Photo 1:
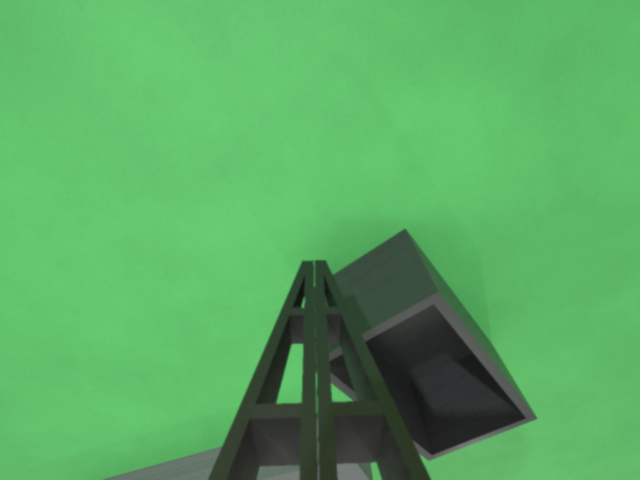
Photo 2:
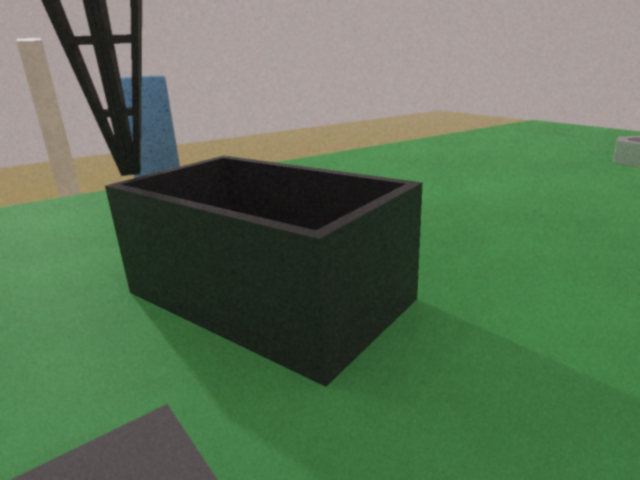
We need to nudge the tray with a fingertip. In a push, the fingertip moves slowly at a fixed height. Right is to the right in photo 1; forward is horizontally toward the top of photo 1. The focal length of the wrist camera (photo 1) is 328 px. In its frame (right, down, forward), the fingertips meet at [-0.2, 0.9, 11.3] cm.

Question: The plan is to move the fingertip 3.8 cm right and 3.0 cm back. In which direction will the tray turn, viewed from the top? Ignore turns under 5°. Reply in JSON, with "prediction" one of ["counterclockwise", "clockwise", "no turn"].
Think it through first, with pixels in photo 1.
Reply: The push goes from [314, 266] to [411, 327].
In photo 1, it goes mostly right.
The center of mass is at [415, 345]. Projected to the push's height, it's at [428, 381].
The push's line passes above the center of mass.
Pushing right, above the center of mass, turns it clockwise.
Answer: {"prediction": "clockwise"}

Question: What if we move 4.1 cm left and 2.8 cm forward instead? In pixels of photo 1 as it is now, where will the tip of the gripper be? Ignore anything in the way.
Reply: [176, 190]

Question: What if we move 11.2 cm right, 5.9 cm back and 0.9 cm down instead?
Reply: [554, 354]
